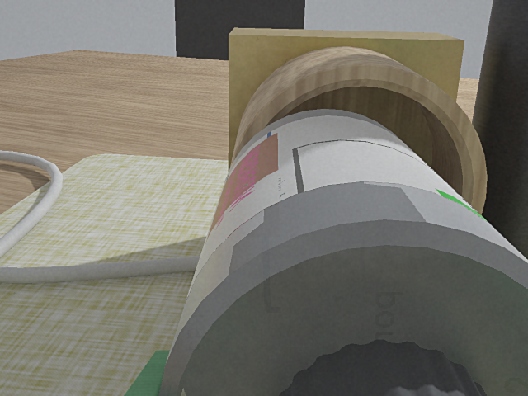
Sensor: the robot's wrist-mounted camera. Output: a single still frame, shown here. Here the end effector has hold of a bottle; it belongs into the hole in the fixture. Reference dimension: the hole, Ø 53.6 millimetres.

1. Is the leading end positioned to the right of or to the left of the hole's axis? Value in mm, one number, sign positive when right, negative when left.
-9.1
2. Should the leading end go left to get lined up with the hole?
No
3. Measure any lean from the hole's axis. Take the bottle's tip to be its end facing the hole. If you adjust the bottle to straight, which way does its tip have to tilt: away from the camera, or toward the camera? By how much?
Toward the camera, 3 degrees
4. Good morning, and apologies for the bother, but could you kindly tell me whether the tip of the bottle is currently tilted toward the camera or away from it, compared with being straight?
Away
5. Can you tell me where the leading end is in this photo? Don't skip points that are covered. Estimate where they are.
(322,209)
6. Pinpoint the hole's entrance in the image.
(356,195)
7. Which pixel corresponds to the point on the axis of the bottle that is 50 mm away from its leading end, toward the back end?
(345,300)
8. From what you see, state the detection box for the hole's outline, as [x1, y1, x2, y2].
[250, 88, 465, 290]
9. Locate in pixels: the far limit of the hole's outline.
(384,285)
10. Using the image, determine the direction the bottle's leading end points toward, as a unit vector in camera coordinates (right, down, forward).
[0.02, -0.29, 0.96]
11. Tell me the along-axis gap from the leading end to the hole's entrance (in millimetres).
1.5 mm
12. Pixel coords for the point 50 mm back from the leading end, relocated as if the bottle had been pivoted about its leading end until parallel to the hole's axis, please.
(347,316)
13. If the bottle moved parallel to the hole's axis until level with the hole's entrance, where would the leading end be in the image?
(322,206)
